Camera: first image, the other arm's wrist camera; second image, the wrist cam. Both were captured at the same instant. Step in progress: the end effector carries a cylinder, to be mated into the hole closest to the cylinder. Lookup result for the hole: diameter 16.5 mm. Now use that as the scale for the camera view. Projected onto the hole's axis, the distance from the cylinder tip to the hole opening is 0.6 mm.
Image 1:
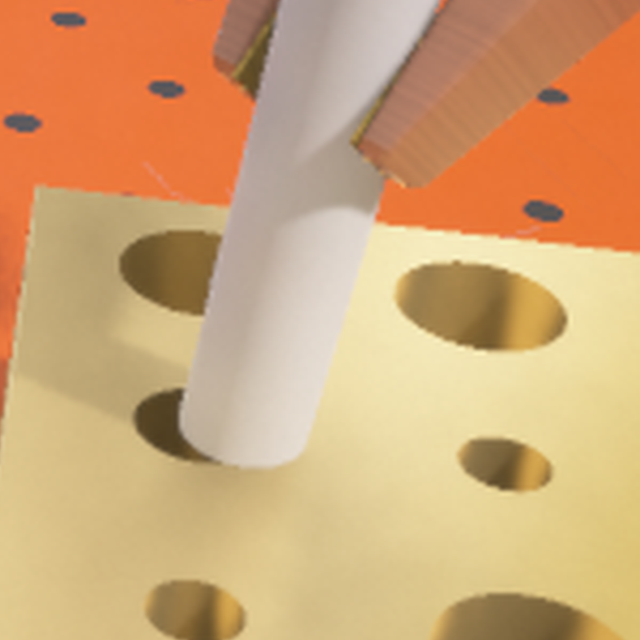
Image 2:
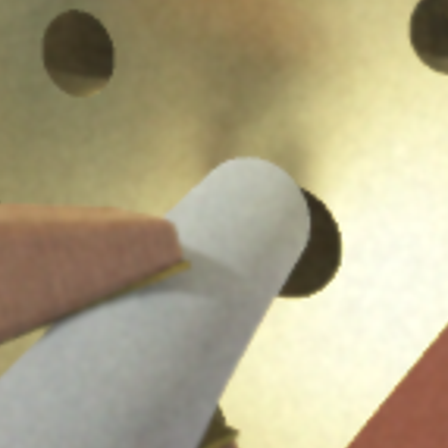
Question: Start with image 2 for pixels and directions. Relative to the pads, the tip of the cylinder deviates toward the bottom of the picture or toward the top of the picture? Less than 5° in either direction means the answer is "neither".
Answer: neither

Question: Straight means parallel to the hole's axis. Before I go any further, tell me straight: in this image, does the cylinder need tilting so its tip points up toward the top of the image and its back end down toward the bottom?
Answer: Yes

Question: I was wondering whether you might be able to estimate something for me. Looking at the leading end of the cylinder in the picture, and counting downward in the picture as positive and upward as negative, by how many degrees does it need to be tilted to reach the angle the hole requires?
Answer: -2.6°

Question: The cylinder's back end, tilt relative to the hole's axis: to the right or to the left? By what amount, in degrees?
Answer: Right, 1.4°

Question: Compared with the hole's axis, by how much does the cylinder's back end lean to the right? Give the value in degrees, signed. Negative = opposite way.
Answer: 1.4

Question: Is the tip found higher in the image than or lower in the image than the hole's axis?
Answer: Higher

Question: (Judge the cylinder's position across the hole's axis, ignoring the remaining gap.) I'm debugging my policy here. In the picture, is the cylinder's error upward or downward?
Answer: Upward

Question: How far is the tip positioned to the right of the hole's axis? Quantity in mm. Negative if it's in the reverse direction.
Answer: -3.9

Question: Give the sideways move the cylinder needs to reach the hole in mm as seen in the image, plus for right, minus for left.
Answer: +3.9 mm
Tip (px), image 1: (242, 427)
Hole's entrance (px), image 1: (198, 425)
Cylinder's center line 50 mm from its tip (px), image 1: (342, 63)
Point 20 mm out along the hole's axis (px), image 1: (230, 287)
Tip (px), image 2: (252, 217)
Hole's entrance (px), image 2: (284, 241)
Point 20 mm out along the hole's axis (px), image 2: (249, 300)
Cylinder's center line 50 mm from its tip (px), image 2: (135, 371)
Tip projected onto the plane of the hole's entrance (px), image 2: (253, 215)
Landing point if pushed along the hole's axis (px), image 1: (242, 431)
